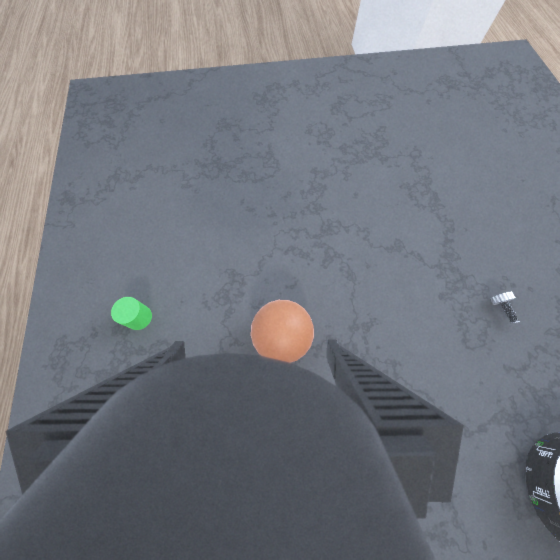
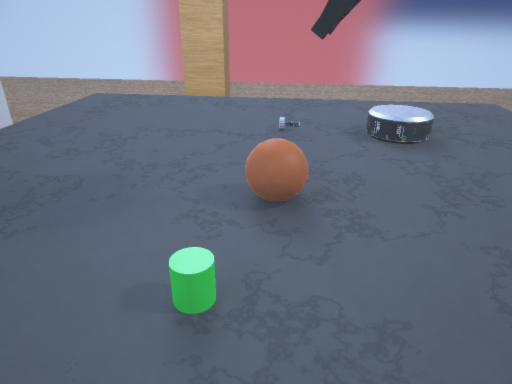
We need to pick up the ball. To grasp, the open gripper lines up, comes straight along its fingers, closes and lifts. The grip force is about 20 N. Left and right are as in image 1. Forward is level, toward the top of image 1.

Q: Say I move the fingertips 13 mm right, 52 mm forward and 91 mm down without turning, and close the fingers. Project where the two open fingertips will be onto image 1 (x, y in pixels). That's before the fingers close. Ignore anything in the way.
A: (240, 301) and (320, 301)

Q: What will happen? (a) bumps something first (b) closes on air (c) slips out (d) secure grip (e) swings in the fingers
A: c

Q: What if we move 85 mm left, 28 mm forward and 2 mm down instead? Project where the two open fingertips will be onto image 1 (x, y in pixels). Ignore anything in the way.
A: (28, 294) and (158, 293)
